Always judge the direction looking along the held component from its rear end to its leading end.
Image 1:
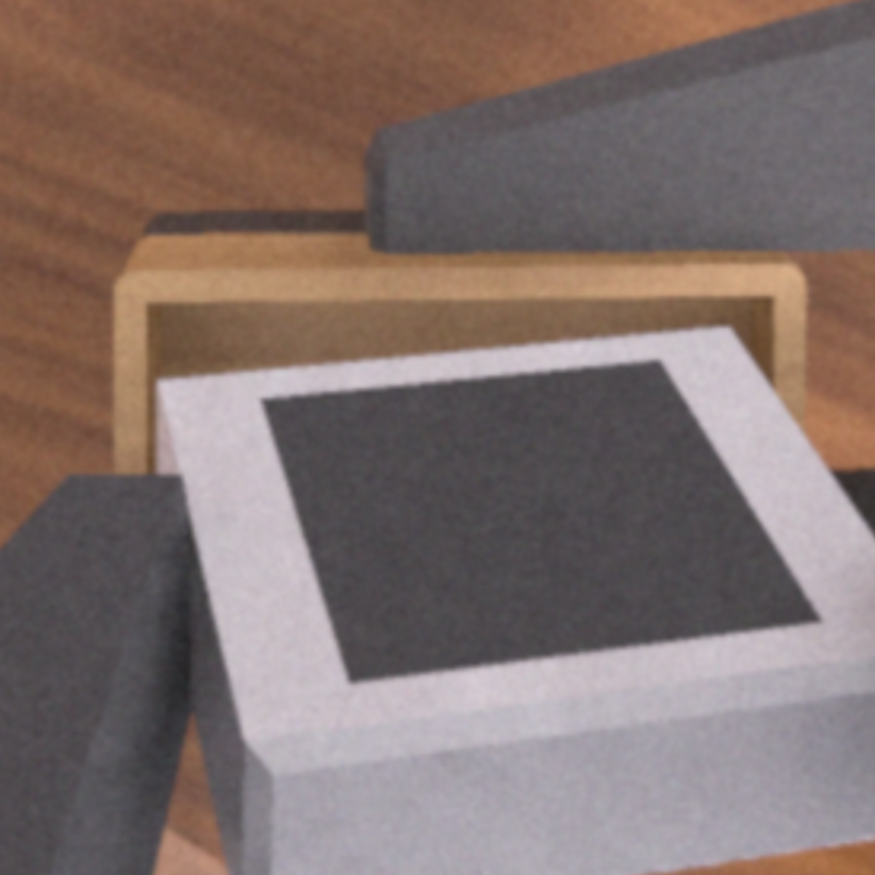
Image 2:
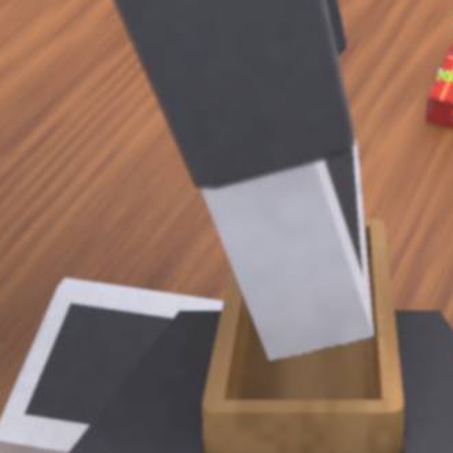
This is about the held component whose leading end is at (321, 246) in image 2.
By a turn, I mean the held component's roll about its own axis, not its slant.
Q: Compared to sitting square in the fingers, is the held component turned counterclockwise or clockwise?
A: Clockwise
